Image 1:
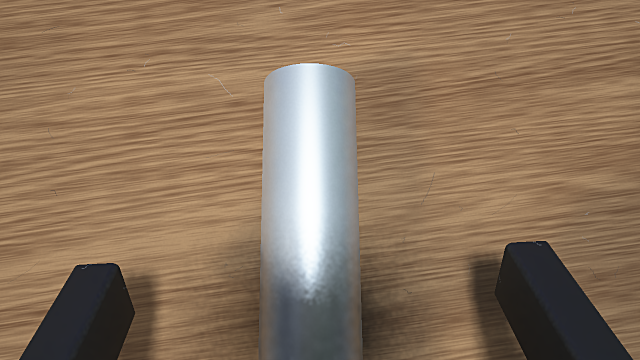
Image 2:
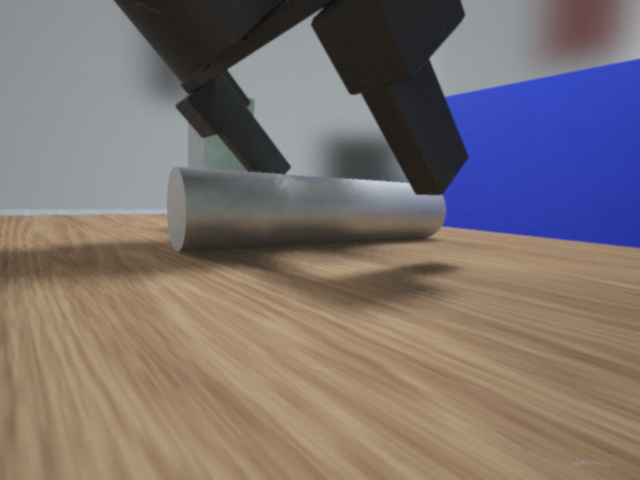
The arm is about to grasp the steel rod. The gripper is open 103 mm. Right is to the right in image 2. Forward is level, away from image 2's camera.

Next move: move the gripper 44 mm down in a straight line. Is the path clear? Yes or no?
No
